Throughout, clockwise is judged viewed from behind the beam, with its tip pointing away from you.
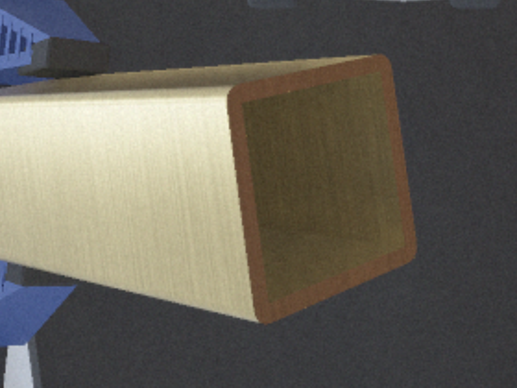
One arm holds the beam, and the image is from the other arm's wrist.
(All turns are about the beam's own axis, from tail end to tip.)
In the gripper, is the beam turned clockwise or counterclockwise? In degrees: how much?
clockwise, 15 degrees
